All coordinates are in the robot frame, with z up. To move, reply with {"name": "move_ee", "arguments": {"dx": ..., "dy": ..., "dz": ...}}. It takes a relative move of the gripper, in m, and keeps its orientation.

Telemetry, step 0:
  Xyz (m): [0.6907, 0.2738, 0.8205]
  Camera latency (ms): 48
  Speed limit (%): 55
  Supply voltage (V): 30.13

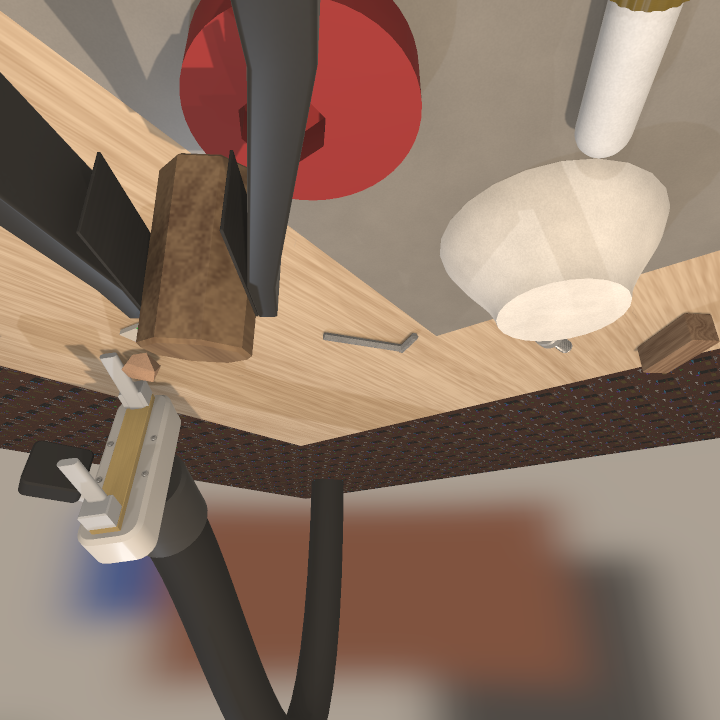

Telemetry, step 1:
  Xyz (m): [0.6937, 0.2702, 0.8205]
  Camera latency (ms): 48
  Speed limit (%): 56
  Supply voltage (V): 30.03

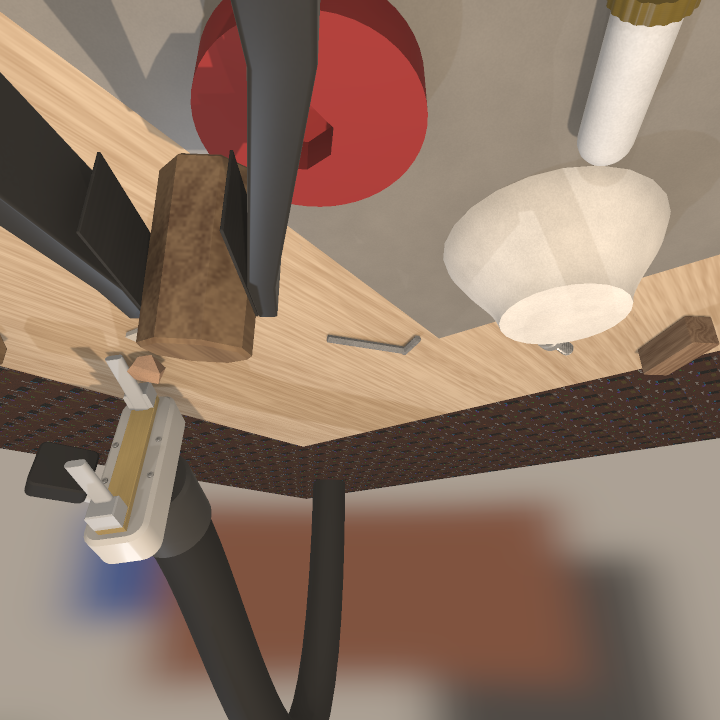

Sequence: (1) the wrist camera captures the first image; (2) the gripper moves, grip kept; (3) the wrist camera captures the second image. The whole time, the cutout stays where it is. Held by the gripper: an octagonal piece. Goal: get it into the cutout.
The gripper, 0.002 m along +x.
{"name": "move_ee", "arguments": {"dx": 0.0020, "dy": 0.0000, "dz": 0.0000}}

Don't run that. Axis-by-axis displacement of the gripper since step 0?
[0.0030, -0.0036, 0.0000]

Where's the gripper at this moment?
[0.6937, 0.2702, 0.8205]

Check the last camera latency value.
48 ms
